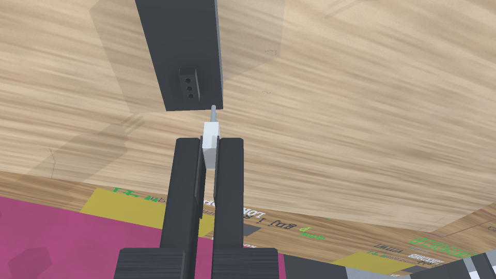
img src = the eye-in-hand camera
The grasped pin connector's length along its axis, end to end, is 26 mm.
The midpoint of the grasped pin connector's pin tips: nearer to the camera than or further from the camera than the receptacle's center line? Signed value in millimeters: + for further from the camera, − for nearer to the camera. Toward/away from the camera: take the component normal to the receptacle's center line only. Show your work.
Tip at [214, 113], receptacle at [189, 89]
Gap along the axis ≈ 10.7 mm
Pushed straight in, it lands at [214, 97]
Its miss has a component of 6.5 px further from the camera
Scale that way ≈ 1.47 px/mm
Offset = 6.5 / 1.47 = 4.4 mm
Final answer: 4.4
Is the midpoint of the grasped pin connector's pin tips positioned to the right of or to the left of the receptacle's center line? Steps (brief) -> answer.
Tip at [214, 113], receptacle at [189, 89]
Gap along the axis ≈ 10.7 mm
Pushed straight in, it lands at [214, 97]
Its miss has a component of 25.7 px to the right
Scale that way ≈ 2.09 px/mm
Offset = 25.7 / 2.09 = 12.3 mm
Final answer: Right
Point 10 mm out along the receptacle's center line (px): [188, 104]
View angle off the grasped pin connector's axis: 49°
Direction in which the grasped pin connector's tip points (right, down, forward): [0.00, -0.80, 0.60]
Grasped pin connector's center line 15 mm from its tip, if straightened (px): [214, 139]
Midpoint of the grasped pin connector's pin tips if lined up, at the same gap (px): [188, 105]
